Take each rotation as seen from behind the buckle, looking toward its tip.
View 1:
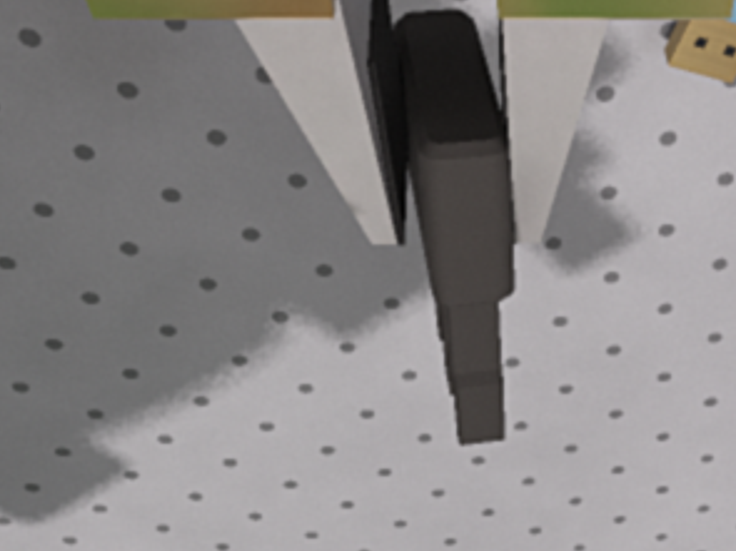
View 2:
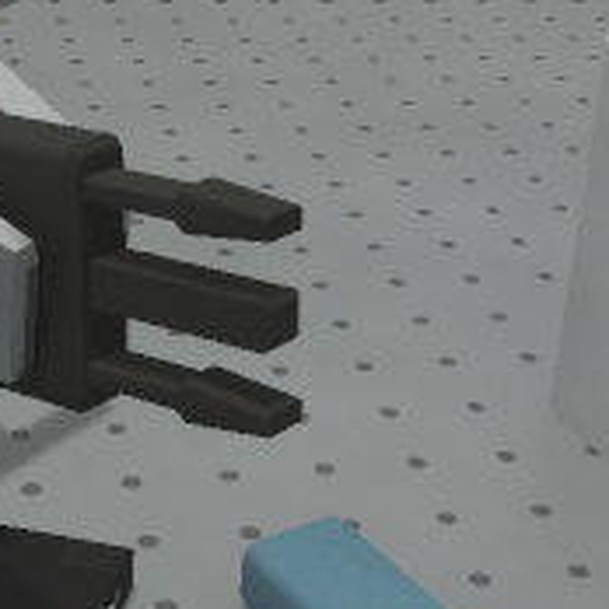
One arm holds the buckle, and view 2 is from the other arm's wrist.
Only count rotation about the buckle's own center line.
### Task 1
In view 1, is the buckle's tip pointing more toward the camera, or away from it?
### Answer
Away
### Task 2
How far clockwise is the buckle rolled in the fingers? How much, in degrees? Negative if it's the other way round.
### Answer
-9
